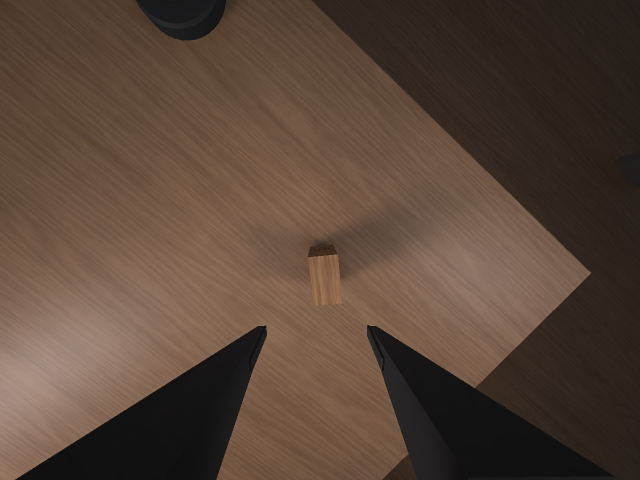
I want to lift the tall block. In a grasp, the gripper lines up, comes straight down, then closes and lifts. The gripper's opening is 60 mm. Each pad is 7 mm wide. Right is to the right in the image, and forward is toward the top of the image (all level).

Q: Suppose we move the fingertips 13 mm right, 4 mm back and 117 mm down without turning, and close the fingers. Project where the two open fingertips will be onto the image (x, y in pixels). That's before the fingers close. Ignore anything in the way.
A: (301, 281) and (356, 281)

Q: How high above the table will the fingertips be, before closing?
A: 36 mm

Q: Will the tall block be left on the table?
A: No
